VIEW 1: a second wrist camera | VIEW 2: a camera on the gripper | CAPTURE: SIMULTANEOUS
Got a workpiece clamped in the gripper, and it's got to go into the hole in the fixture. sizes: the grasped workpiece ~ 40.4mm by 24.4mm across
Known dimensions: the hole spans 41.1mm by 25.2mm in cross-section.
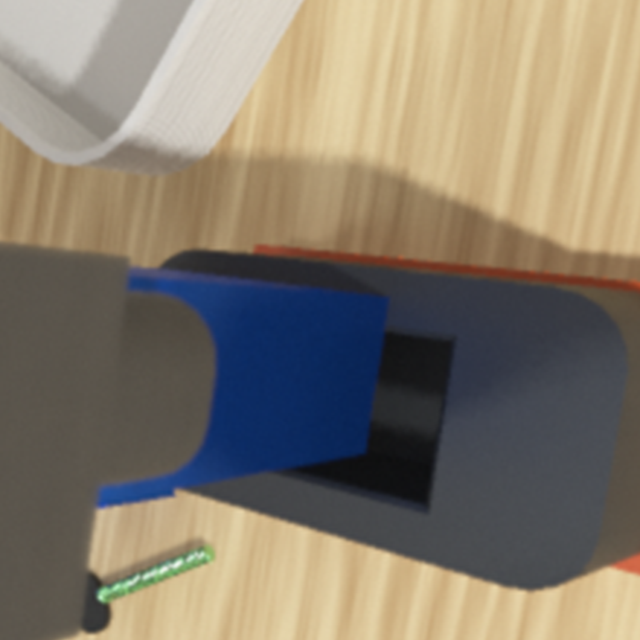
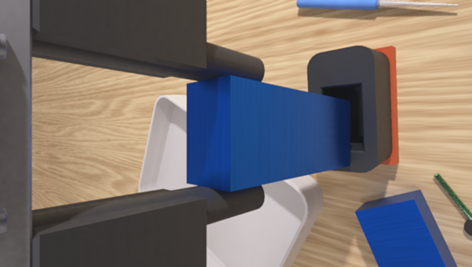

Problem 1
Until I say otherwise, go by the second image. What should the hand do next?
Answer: Tilt the workpiece's tail end 7° toward the bottom of the picture, pivoting on its leading end. Move the workpiece 8 mm toward the top of the picture and 8 mm to the near side. Then push it straight in.
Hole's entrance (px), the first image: (308, 398)
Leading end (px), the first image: (254, 354)
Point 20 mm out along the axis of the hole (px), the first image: (239, 404)
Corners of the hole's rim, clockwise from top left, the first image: (210, 305), (448, 341), (423, 506), (192, 446)
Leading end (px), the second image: (331, 133)
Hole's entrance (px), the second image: (341, 118)
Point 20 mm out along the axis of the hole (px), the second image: (328, 121)
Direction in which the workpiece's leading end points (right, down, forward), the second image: [0.68, 0.00, 0.74]
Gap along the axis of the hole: 3 mm
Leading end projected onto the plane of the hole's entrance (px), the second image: (333, 133)
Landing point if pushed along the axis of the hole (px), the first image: (263, 354)
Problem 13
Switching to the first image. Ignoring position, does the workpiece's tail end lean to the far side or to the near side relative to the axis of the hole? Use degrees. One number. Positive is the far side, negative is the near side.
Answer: -7
